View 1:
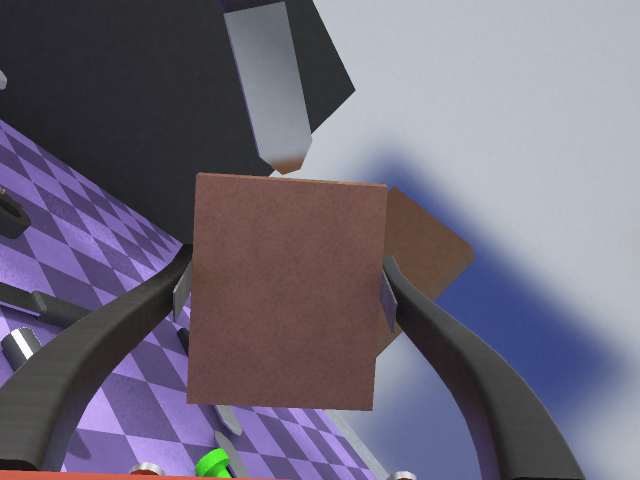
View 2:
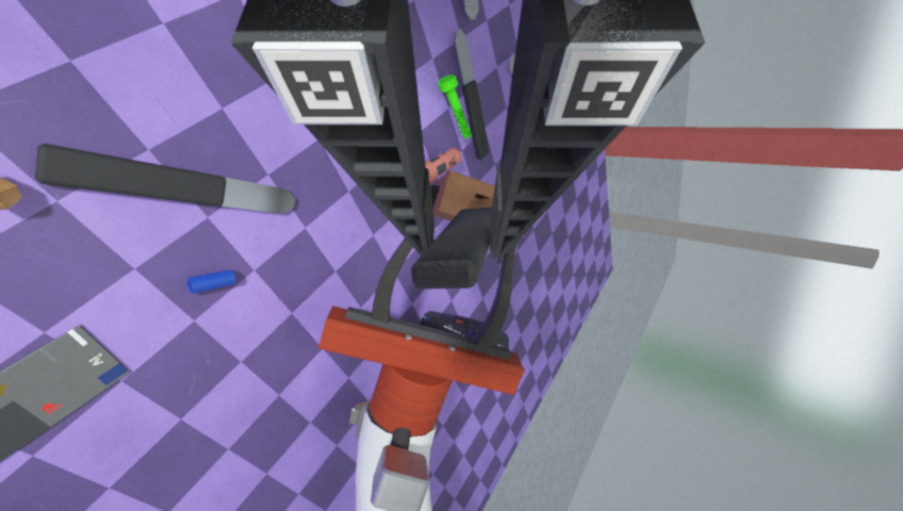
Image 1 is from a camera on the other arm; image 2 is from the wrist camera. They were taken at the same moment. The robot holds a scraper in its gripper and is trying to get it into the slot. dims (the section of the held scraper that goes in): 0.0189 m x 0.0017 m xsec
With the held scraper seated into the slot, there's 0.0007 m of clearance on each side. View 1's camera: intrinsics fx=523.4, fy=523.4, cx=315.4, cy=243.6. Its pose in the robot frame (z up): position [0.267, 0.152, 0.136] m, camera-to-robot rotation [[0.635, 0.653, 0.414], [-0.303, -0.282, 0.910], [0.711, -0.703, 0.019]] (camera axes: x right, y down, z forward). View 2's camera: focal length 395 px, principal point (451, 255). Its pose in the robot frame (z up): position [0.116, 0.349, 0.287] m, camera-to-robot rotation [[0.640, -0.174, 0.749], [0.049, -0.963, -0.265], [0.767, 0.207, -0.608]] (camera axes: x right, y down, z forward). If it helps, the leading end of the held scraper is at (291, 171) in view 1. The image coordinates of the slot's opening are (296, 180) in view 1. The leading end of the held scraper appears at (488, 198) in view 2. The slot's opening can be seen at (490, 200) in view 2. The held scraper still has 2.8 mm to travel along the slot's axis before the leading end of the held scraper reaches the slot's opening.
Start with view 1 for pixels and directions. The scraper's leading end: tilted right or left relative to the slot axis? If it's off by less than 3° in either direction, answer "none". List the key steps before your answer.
Leading end at (291, 171)
50 mm back along its center line: (254, 9)
If it were straight, that would be at (299, 16)
The difference has a component of 42.8 px left
At about 3.26 px/mm, that's 42.8 / 3.26 = 13.1 mm
Its tail end leans asin(13.1 / 50) = 15° that way, so its leading end points right
Answer: right

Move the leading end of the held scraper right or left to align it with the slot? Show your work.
Leading end at (291, 171), slot at (296, 180)
Gap along the axis ≈ 2.8 mm
Pushed straight in, it lands at (290, 180)
Its miss has a component of 5.8 px left
Scale that way ≈ 3.03 px/mm
Offset = 5.8 / 3.03 = 1.9 mm
Answer: right

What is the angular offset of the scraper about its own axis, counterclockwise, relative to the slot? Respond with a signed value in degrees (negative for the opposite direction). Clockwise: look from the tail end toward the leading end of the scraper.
+23

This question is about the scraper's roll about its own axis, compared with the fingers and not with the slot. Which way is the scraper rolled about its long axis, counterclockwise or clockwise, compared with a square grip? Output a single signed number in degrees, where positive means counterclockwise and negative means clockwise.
+6

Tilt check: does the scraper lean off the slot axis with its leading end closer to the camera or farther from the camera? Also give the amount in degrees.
farther, 20°

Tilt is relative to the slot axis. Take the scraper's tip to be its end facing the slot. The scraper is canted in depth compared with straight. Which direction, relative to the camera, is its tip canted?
Away from the camera
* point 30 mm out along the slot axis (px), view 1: (301, 88)
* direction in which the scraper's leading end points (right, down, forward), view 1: [0.19, 0.90, 0.40]
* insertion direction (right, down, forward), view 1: [-0.06, 1.00, 0.07]
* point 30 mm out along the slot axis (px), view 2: (505, 196)
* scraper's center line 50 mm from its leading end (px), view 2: (478, 216)
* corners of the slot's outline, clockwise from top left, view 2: (476, 192), (506, 202), (504, 207), (474, 197)
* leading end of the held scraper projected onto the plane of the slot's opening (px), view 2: (487, 199)

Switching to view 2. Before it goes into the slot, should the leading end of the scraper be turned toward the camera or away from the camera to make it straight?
toward

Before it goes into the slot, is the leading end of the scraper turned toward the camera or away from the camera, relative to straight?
away
